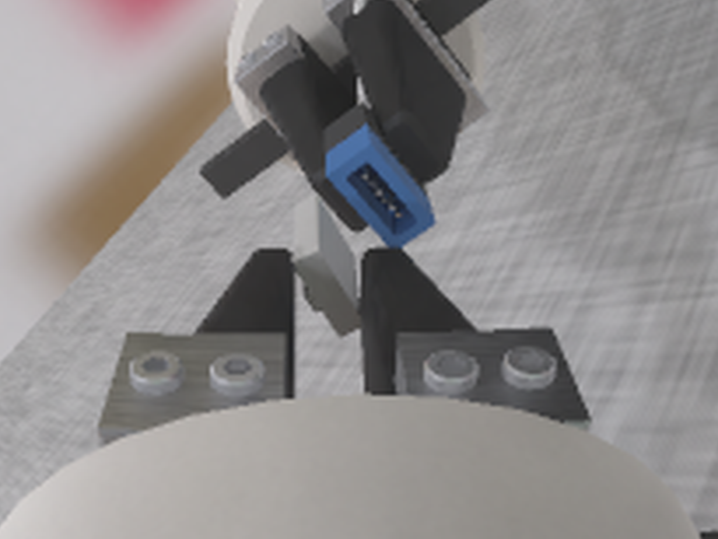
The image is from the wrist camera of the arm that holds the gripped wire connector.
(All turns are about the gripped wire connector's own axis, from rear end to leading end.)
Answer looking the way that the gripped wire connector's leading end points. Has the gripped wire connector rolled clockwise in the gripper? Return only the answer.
No
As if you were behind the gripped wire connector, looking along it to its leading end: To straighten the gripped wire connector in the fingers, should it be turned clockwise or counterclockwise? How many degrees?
28° clockwise
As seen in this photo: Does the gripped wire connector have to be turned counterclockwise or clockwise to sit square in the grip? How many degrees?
28° clockwise
